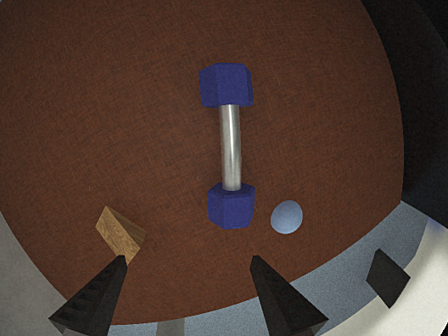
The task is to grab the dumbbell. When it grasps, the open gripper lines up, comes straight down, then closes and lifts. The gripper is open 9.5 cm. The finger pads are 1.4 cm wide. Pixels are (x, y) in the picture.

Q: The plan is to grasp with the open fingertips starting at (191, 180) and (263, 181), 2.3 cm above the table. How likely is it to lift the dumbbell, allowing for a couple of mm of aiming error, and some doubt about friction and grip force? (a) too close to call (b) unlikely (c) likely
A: a
